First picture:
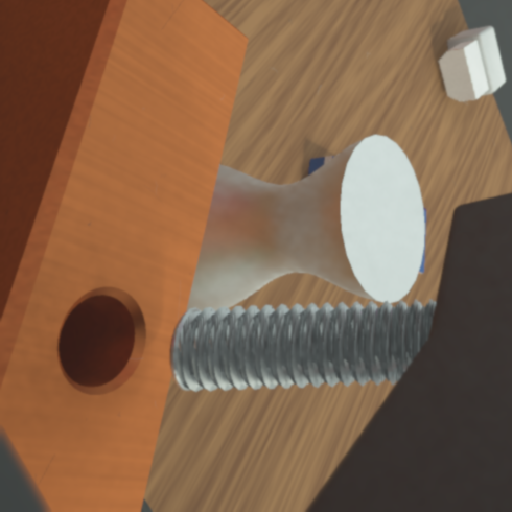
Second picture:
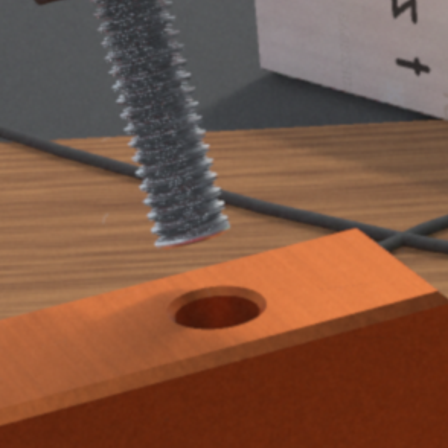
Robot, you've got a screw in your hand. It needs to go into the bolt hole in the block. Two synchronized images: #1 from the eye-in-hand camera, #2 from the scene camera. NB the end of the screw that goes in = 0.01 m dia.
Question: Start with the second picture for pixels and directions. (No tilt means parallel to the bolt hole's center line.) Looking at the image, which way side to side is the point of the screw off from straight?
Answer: Right
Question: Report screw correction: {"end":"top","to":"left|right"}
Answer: {"end":"top","to":"right"}
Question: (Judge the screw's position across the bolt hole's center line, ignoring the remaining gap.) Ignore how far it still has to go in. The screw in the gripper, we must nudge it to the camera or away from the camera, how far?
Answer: To the camera, 6 mm.
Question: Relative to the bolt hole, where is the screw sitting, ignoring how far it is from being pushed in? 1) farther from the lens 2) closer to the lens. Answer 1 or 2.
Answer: 1
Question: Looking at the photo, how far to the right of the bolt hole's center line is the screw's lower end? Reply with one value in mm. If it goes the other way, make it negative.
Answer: -2
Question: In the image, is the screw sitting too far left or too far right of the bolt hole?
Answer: Left
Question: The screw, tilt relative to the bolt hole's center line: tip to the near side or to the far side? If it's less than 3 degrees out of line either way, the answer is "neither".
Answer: near side
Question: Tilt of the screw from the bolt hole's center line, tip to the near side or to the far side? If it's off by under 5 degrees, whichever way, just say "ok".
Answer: near side
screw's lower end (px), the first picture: [187, 349]
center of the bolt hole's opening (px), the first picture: [104, 339]
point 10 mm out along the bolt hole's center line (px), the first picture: [170, 336]
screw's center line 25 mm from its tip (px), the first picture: [390, 341]
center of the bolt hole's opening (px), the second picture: [216, 307]
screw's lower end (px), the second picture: [193, 238]
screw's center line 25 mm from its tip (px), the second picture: [142, 44]
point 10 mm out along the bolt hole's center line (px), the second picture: [210, 232]
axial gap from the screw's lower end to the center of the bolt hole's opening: 7 mm
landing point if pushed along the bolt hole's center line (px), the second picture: [198, 288]
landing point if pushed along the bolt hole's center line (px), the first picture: [144, 351]
